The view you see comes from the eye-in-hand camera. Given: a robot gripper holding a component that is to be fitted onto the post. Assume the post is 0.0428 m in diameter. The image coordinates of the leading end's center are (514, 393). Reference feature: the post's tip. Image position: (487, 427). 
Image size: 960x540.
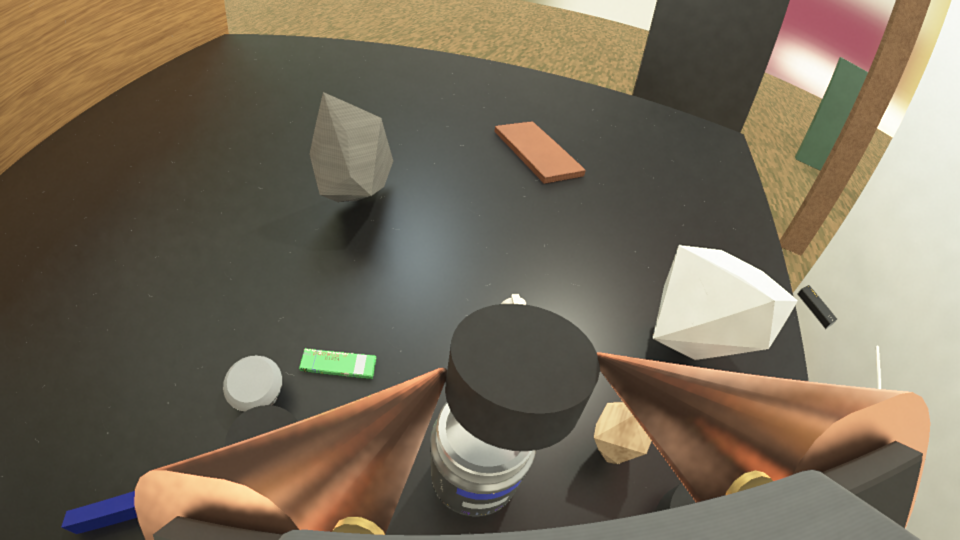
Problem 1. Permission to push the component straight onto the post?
Not yet. Swing the component's rear end 12 degrees towards the camera, pivoting on its leading end. Move the component 6 mm left and 2 mm away from the camera. Then slide it straight on.
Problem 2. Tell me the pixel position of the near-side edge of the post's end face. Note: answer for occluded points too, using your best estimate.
(473, 471)
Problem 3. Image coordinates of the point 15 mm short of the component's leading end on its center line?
(523, 363)
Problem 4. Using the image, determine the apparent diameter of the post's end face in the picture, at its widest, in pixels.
97
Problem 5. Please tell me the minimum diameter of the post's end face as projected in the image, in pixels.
86
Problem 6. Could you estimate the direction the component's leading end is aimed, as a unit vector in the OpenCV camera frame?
[-0.14, 0.81, 0.56]
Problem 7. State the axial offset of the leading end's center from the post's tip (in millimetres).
40
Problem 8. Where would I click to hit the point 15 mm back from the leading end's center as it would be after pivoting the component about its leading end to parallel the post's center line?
(521, 371)
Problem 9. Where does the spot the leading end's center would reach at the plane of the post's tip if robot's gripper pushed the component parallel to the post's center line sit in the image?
(499, 436)
